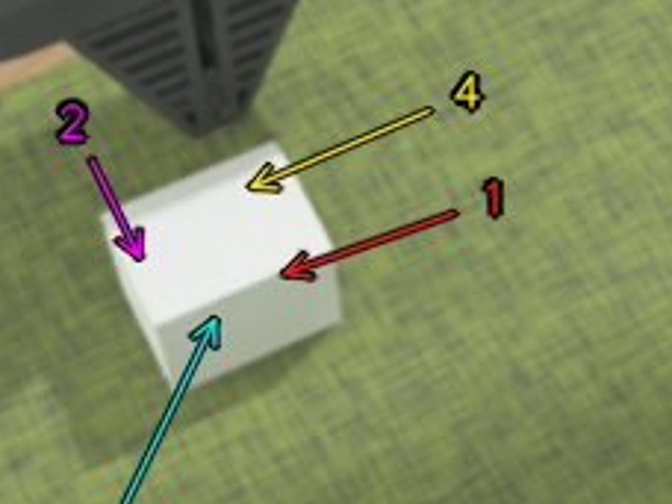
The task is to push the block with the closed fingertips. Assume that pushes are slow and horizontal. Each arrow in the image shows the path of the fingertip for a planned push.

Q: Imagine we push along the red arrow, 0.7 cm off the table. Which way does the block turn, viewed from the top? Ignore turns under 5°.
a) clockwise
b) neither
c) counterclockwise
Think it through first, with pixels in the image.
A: The push goes from (454, 213) to (285, 273).
In the image, it goes mostly left.
The center of mass is at (224, 269). Projected to the push's height, it's at (229, 292).
The push's line passes through the center of mass.
Pushing left, through the center of mass, slides it with almost no turn.
Answer: b
